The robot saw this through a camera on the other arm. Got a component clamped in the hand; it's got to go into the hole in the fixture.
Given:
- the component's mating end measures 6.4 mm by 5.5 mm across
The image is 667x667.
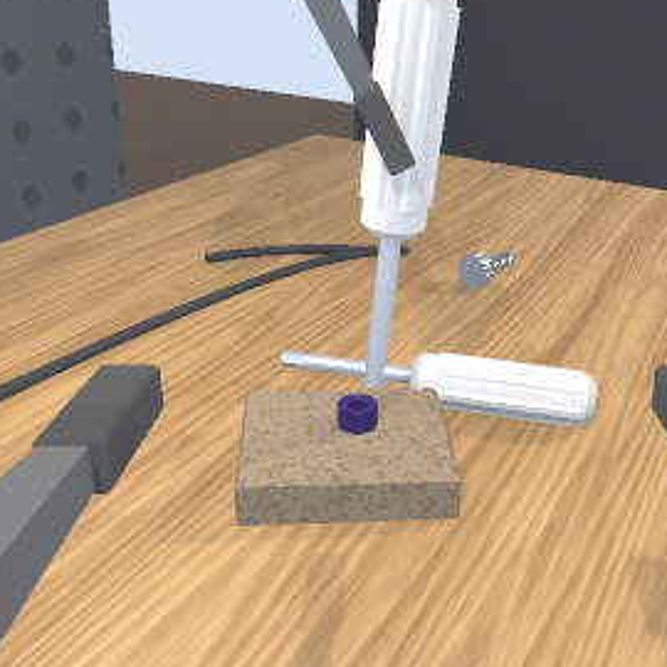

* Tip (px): (372, 385)
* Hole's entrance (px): (357, 403)
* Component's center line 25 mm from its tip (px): (381, 316)
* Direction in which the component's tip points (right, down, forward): [-0.12, 0.89, 0.43]
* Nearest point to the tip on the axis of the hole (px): (358, 378)
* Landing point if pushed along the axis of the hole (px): (372, 410)
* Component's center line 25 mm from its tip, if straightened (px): (375, 315)
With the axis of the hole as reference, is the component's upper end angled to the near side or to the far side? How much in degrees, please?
1 degree to the near side
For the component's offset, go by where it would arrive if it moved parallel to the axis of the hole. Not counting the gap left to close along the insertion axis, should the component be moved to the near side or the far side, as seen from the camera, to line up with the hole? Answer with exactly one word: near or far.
far
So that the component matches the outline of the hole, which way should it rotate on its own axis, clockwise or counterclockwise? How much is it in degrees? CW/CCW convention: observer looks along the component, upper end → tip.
Can't tell exactly from this view: somewhere between 20 degrees clockwise and 38 degrees counterclockwise. A closer look or another angle would help.
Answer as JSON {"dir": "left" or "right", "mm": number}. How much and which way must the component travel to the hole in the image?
{"dir": "left", "mm": 4.8}
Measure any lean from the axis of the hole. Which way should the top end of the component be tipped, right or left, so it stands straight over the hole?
It should be tipped left.
